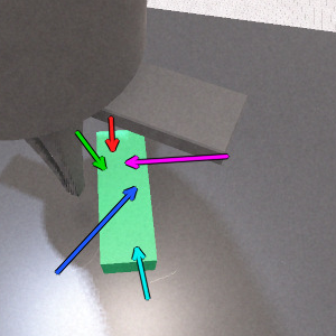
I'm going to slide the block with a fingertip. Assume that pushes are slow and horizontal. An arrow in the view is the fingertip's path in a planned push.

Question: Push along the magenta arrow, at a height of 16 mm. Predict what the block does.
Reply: It slides, and turns counterclockwise by about 20° (seen from above).
